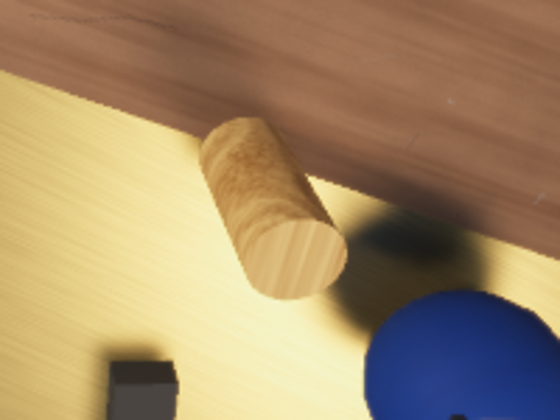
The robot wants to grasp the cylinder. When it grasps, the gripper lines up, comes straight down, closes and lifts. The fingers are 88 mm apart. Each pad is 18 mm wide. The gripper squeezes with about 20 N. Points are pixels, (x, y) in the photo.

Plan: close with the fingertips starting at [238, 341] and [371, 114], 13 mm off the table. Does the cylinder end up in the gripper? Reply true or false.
false
